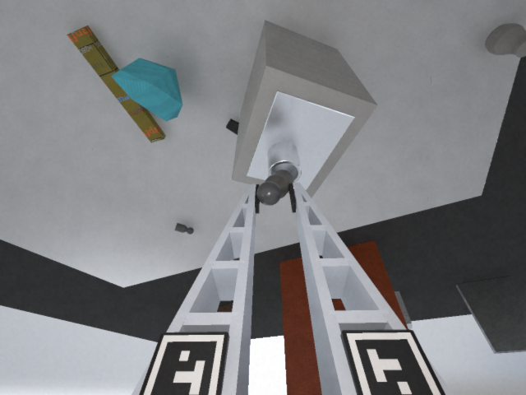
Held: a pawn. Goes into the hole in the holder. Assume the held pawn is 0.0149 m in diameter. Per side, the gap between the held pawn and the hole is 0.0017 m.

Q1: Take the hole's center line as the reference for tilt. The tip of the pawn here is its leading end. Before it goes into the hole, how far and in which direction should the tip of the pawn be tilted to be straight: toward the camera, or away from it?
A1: 30.0° toward the camera
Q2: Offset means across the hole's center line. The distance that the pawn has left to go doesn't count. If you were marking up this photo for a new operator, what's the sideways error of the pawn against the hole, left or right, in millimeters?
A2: Left, 1.6 mm
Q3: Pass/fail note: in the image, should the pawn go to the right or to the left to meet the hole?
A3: To the right
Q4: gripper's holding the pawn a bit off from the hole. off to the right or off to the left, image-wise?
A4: to the left
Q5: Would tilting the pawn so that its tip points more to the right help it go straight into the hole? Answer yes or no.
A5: no
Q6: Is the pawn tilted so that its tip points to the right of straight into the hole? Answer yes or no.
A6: yes
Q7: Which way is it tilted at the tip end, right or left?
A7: right
